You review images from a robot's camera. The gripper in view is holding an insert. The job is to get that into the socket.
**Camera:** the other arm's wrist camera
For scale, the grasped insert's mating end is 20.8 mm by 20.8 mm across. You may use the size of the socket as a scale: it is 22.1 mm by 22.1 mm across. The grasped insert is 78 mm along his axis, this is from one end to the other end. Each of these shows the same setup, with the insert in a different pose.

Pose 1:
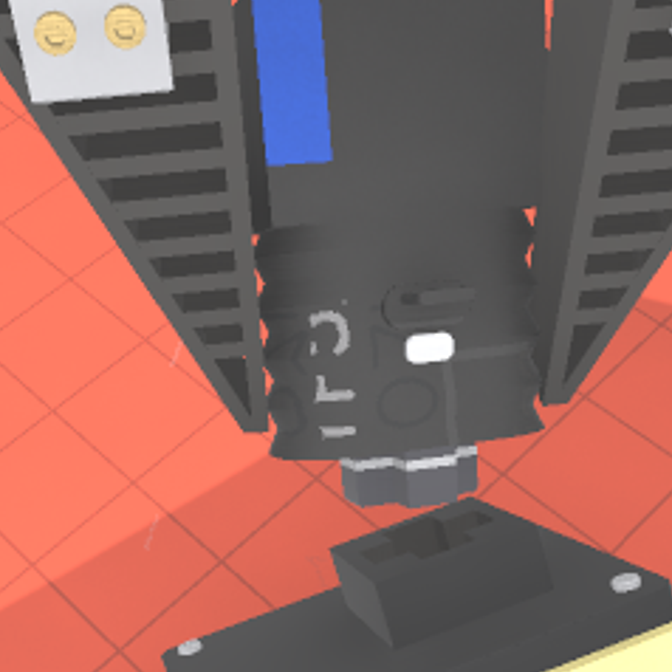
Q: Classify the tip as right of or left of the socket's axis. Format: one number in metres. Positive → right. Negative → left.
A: -0.0007
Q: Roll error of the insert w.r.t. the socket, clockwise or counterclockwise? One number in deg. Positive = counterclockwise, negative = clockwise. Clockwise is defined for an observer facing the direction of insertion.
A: 2
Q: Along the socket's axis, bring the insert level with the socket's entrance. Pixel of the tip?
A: (423, 541)

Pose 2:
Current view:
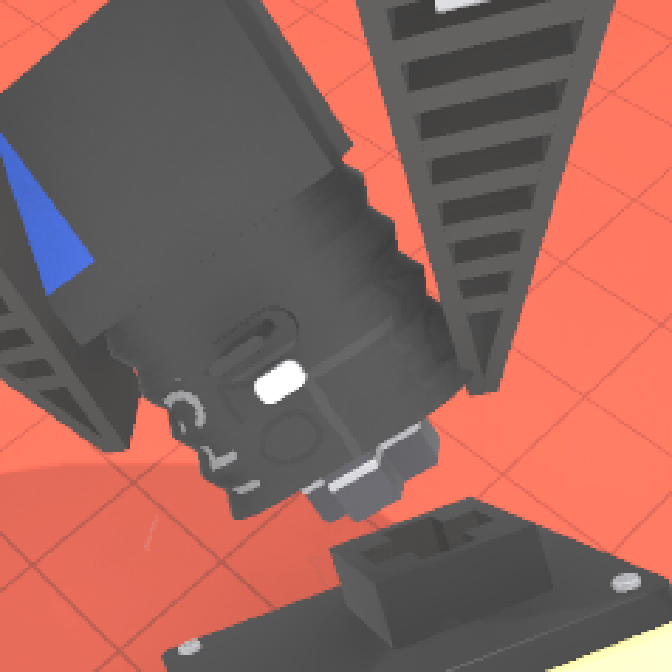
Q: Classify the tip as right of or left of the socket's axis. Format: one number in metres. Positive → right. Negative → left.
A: -0.0040
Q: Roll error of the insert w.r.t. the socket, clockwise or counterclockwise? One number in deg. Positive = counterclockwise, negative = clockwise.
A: -27
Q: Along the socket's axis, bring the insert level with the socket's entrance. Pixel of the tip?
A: (409, 565)

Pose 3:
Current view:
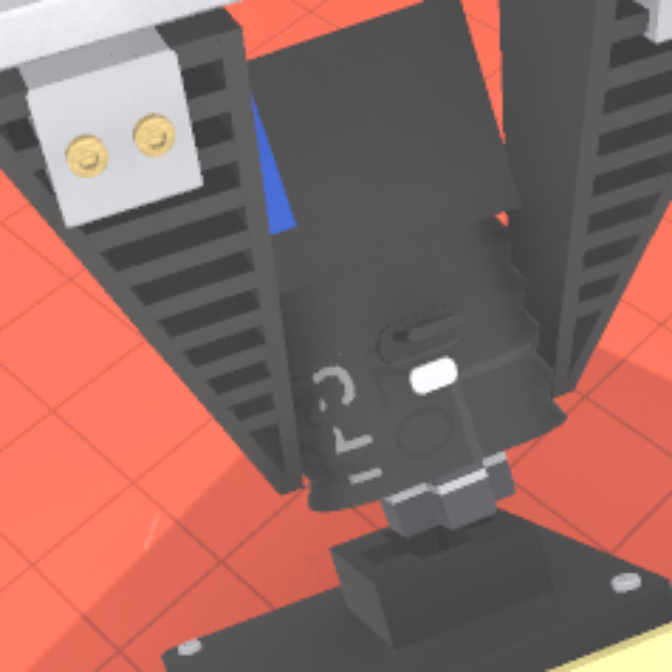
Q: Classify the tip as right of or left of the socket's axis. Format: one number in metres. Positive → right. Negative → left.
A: 0.0054
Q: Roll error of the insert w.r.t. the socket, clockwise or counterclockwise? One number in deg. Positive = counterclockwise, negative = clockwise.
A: 0
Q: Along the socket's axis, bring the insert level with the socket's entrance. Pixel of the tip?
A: (456, 525)

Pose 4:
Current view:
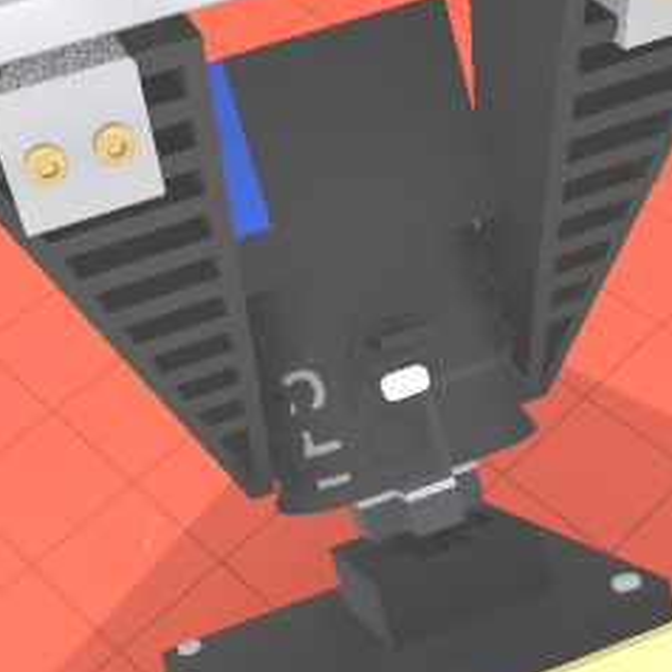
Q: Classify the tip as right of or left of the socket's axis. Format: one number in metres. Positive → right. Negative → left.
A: 0.0000
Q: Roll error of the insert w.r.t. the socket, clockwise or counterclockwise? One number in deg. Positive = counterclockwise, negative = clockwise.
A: 0
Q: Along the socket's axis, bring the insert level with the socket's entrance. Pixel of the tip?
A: (426, 536)

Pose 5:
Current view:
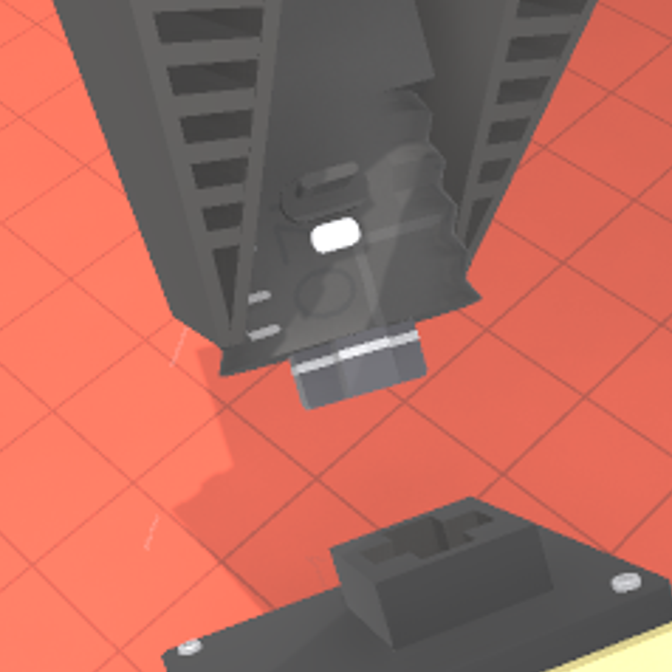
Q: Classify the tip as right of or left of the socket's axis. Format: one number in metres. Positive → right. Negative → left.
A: -0.0031
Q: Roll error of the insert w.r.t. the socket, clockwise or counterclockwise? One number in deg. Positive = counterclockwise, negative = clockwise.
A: -5
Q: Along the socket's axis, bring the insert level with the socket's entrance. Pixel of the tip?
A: (406, 534)

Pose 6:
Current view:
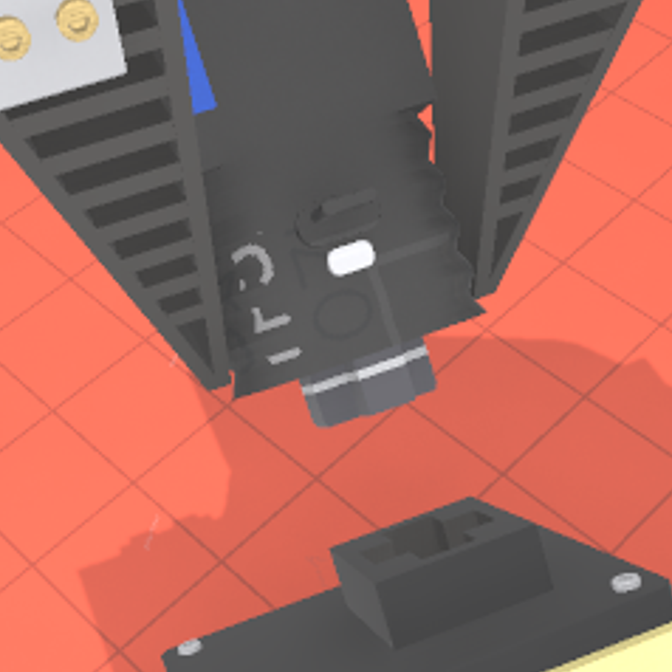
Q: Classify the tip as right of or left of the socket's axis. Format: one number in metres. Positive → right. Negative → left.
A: -0.0021
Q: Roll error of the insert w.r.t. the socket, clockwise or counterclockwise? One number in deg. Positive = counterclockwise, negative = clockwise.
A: 1
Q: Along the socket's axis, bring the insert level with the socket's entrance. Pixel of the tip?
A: (411, 528)

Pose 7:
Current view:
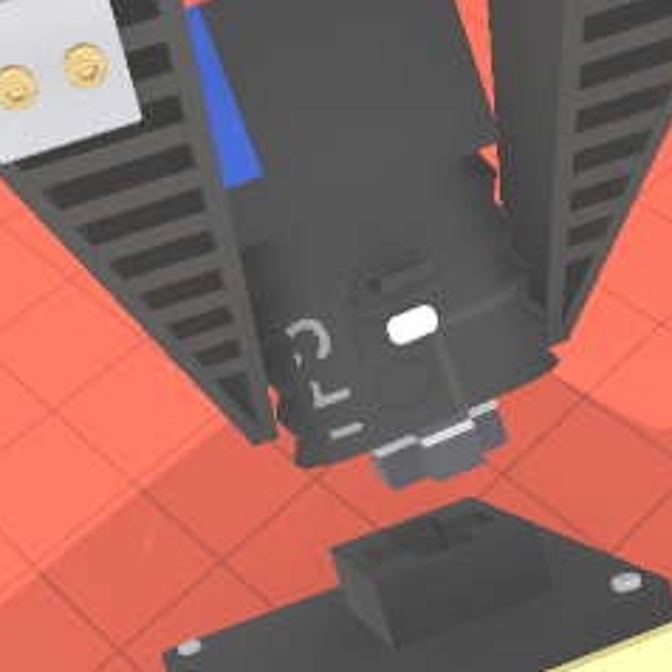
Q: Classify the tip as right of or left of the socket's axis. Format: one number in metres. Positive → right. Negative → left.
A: 0.0062
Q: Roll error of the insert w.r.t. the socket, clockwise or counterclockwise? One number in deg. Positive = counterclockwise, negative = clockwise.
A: -4
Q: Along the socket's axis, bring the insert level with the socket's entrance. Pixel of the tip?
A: (462, 529)

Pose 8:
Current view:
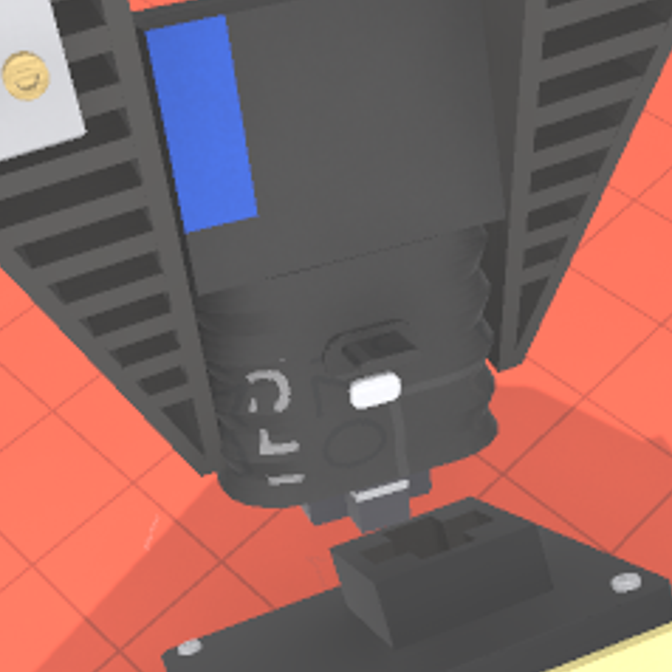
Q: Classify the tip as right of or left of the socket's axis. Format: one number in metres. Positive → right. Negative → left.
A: -0.0082
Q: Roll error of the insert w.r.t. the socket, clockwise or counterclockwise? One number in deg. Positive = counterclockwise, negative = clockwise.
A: 0
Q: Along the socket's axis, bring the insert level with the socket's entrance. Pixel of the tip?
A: (381, 557)
